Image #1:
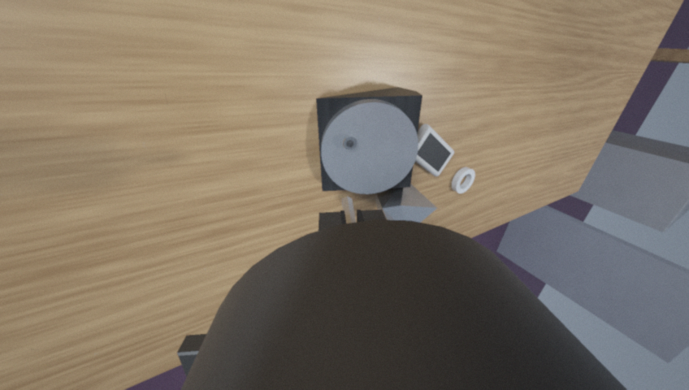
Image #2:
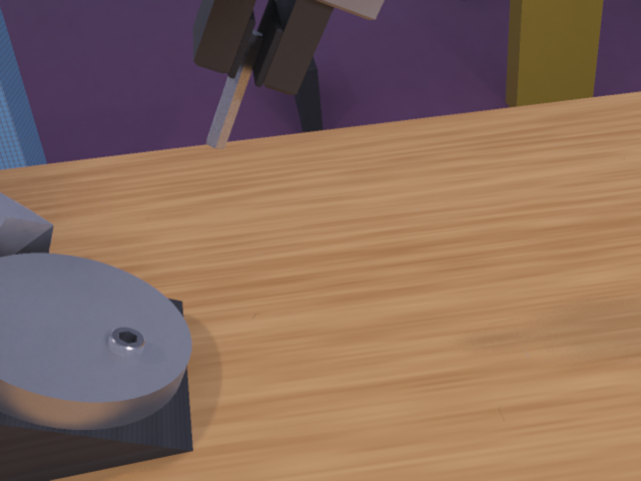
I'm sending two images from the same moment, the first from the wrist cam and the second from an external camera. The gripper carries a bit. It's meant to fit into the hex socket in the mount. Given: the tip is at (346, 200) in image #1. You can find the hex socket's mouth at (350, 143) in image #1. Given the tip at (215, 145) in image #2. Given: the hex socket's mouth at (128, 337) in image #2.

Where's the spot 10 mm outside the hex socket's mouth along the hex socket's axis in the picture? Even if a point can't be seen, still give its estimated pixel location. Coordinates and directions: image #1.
(351, 148)

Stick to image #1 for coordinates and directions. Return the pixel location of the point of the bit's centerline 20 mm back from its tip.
(349, 222)

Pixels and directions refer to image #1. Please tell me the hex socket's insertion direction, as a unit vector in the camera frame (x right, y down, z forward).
[-0.07, -0.53, 0.85]

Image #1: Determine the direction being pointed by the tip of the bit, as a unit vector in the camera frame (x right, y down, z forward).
[-0.07, -0.53, 0.85]

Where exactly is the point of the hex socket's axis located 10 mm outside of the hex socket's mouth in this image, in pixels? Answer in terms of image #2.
(136, 312)

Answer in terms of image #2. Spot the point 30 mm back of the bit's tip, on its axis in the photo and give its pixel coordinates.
(248, 49)

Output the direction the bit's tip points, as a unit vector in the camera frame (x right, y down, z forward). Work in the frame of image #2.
[-0.36, 0.84, 0.41]

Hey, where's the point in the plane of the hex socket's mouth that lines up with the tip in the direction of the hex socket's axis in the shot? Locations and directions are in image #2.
(152, 328)

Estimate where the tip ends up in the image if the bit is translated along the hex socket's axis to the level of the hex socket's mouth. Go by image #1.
(340, 152)

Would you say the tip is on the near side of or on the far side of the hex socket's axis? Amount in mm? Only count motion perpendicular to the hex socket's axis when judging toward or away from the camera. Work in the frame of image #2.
far side, 9 mm

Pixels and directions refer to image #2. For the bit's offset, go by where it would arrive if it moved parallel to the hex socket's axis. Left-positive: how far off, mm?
-6 mm

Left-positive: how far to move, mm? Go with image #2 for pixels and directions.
6 mm
